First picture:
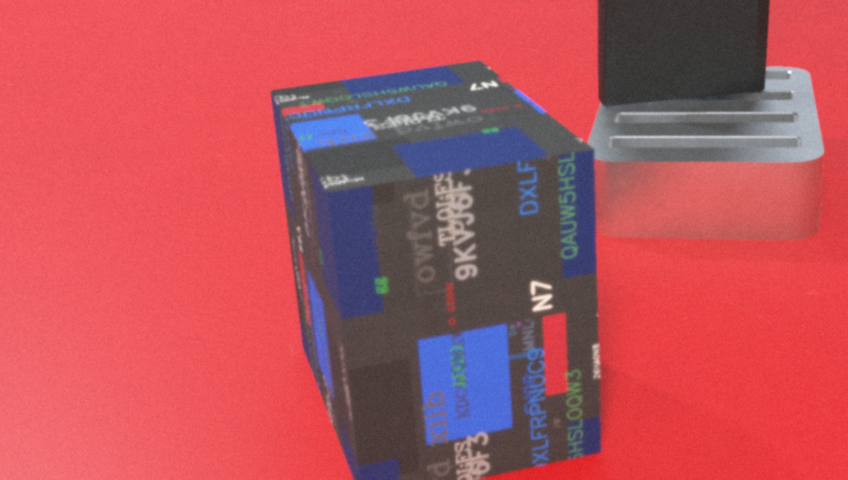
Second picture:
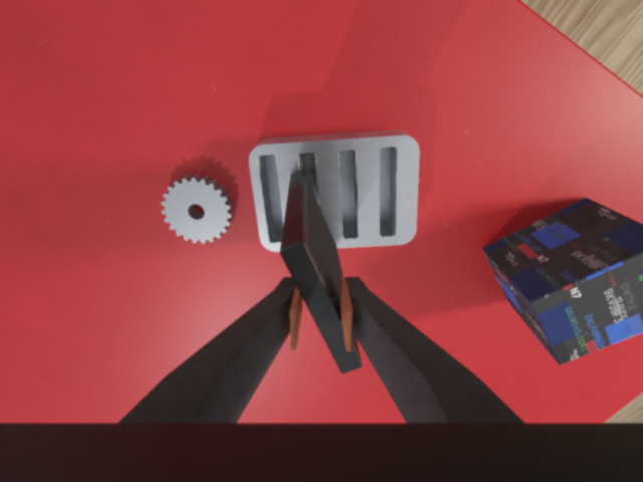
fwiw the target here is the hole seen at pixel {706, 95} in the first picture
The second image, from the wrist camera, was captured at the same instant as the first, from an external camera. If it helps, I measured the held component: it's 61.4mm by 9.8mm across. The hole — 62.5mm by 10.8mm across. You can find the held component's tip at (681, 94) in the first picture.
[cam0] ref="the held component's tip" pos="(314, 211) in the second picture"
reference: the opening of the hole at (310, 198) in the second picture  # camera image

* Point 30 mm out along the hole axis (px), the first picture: (707, 16)
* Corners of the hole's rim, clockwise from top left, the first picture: (623, 92), (793, 90), (794, 99), (620, 100)
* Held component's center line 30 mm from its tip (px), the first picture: (683, 16)
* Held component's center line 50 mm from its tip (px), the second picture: (317, 239)
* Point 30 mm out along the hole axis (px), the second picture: (308, 213)
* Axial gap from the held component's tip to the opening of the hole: 1.1 mm
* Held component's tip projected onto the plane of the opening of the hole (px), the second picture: (314, 211)
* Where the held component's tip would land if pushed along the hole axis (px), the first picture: (681, 97)
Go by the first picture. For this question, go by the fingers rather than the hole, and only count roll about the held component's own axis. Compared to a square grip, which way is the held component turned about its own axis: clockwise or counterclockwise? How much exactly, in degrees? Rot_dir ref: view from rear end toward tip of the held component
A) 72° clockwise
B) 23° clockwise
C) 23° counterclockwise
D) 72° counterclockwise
C
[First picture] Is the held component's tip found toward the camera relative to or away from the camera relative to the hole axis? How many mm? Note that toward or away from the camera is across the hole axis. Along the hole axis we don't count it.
Toward, 2.0 mm
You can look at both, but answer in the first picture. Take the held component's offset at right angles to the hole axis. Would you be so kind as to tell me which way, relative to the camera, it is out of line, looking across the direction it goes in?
Toward the camera
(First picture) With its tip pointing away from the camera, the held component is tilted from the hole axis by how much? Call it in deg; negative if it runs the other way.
4
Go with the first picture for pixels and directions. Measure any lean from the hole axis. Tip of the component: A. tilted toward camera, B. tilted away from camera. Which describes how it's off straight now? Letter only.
B
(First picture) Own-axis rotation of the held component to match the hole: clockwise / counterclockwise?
Clockwise
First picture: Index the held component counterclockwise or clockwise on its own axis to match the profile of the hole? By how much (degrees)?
Clockwise, 19°
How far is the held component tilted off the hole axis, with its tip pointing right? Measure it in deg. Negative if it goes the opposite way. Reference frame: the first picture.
-1
